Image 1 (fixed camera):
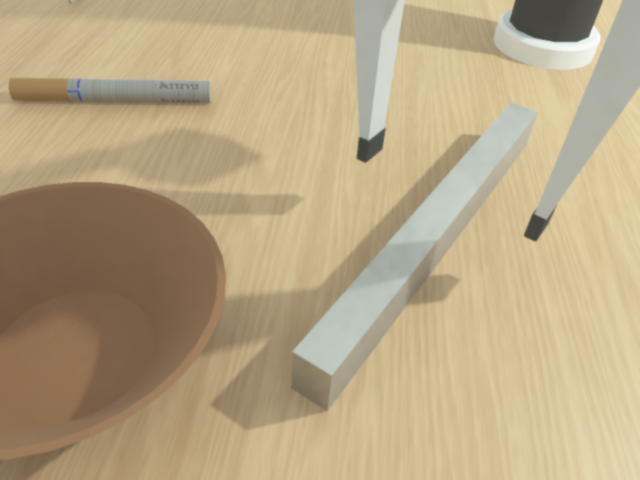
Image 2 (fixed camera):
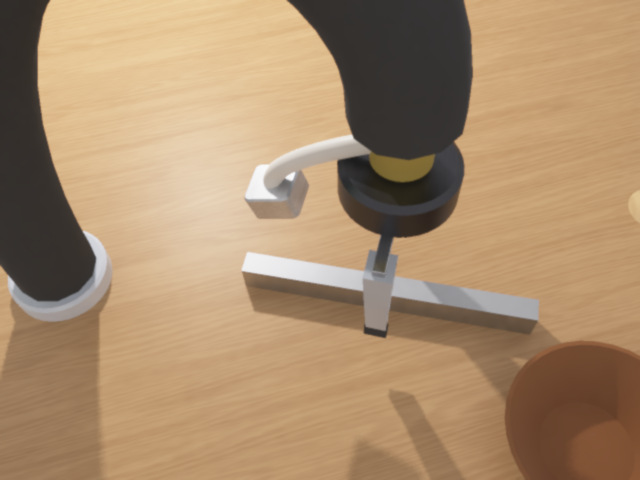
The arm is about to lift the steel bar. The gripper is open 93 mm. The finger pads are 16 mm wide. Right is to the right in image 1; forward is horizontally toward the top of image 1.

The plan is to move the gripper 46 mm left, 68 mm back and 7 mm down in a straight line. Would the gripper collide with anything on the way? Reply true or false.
false
